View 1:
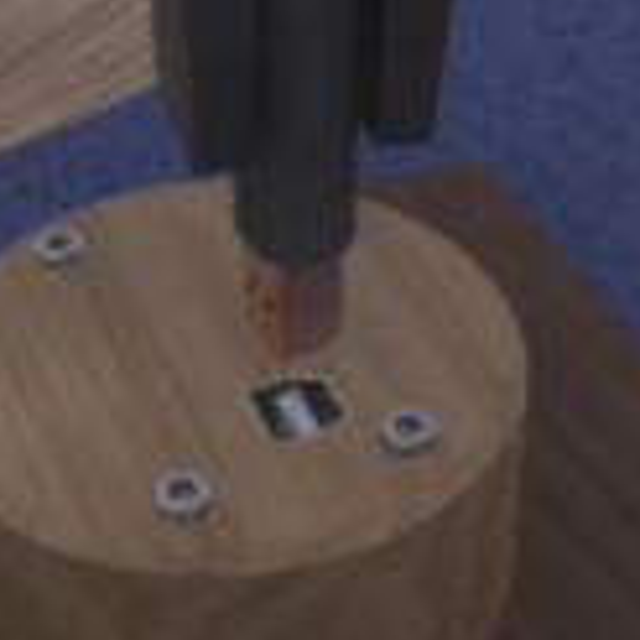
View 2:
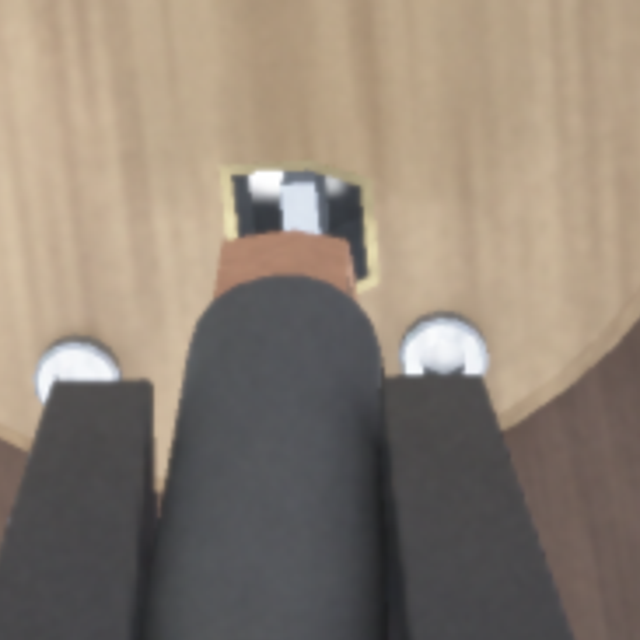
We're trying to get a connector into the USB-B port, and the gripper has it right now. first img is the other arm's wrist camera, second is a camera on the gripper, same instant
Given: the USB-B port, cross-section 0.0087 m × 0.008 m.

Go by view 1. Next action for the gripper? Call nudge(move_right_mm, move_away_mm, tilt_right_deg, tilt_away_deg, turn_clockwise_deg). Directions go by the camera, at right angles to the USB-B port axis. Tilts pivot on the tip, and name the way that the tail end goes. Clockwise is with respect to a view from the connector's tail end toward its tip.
nudge(0.0, -0.1, -1, 0, 5)
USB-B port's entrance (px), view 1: (297, 407)
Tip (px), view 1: (295, 331)
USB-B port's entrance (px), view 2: (301, 236)
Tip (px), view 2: (295, 291)
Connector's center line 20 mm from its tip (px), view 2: (283, 435)
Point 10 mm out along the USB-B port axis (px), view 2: (294, 296)
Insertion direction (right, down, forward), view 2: [0.08, -0.36, 0.93]
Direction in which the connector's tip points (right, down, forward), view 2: [0.07, -0.36, 0.93]
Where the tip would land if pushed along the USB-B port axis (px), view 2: (301, 234)
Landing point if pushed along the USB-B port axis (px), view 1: (297, 406)
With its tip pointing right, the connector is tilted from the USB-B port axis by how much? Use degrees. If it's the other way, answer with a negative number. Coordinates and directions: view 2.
-1
